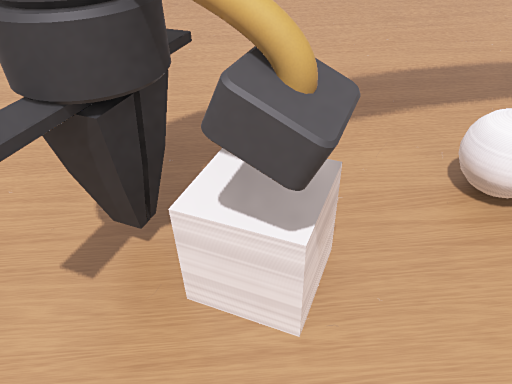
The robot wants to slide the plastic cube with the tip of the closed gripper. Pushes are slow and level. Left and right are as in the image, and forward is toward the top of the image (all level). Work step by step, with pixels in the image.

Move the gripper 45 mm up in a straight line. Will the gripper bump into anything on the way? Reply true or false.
Path of the gripper's tip: [135, 218] to [116, 151]
Height above the table: 14 mm to 59 mm
Nothing is in the way.
Answer: false
